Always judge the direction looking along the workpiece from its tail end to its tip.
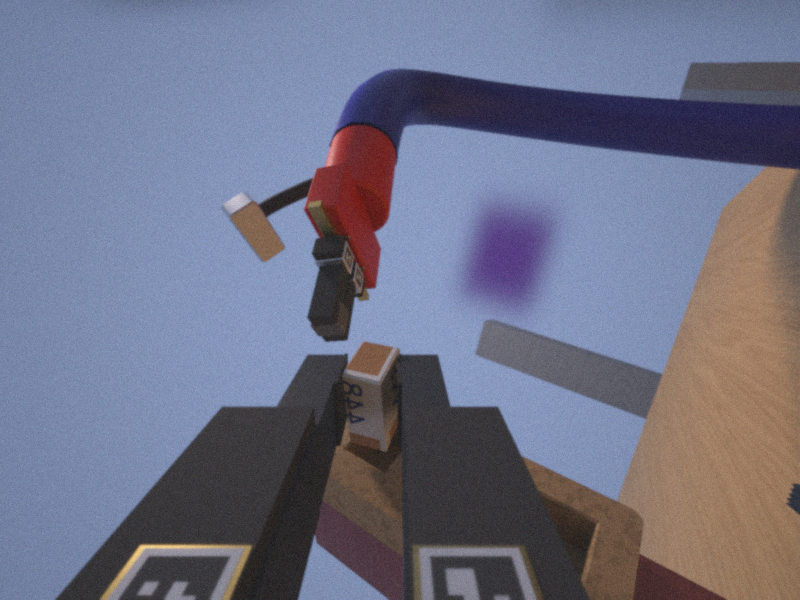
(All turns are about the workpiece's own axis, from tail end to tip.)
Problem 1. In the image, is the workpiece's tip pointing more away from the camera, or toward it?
Away
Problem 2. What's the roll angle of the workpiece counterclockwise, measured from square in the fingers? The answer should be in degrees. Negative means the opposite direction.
-19
